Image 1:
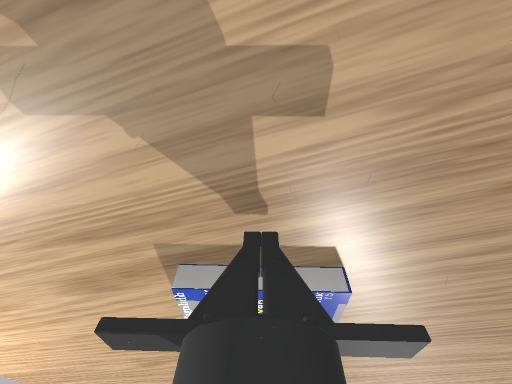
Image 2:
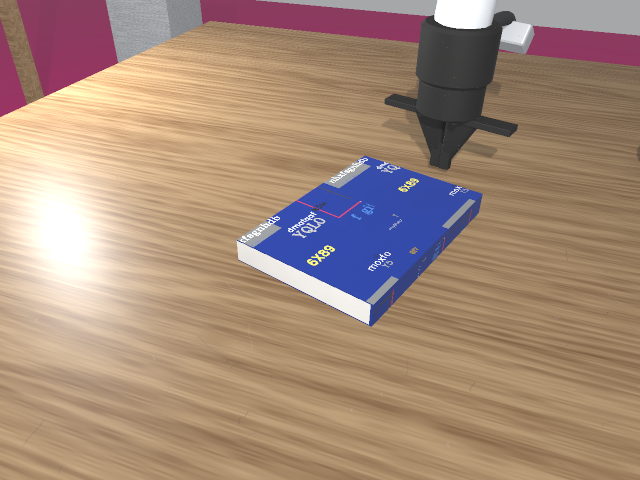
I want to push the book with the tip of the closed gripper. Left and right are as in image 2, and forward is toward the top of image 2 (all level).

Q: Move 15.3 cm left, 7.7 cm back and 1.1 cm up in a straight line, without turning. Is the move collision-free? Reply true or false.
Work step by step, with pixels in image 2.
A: Path of the gripper's tip: (439, 166) to (279, 194)
Height above the table: 0.9 cm to 2.0 cm
After 4.5 cm, a finger hits the book at (398, 166).
Answer: false
